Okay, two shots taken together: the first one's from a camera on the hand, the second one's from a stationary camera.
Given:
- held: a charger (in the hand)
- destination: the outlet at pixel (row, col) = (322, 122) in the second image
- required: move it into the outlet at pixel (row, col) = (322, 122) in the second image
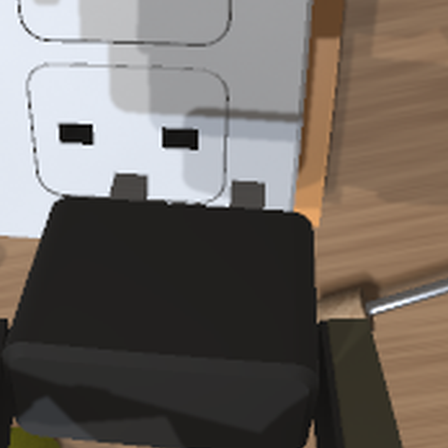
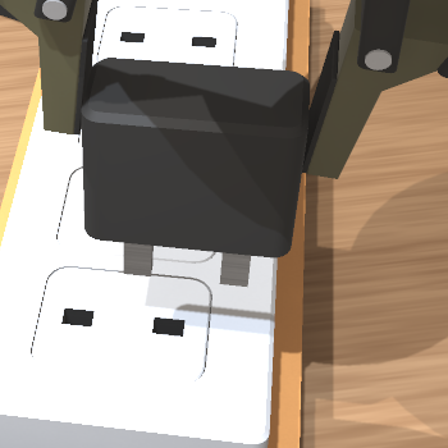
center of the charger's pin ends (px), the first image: x=189, y=184
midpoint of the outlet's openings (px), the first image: x=127, y=136
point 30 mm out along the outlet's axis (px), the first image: x=104, y=225
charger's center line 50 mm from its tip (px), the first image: x=160, y=386
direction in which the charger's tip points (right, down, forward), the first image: [0.12, -0.61, 0.78]
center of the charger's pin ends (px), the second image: x=185, y=275
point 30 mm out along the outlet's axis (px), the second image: x=123, y=235
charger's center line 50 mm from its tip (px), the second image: x=195, y=108
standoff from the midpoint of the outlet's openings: 18 mm
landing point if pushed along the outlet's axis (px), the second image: x=183, y=324
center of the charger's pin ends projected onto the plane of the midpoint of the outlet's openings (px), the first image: x=196, y=134
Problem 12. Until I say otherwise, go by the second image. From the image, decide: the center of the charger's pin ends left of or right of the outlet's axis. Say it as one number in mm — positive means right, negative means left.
14
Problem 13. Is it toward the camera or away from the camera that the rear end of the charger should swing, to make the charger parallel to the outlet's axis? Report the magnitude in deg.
0°
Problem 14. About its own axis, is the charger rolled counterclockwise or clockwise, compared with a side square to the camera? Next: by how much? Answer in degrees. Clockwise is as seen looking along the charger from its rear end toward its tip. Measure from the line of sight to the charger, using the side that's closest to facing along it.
clockwise, 3°
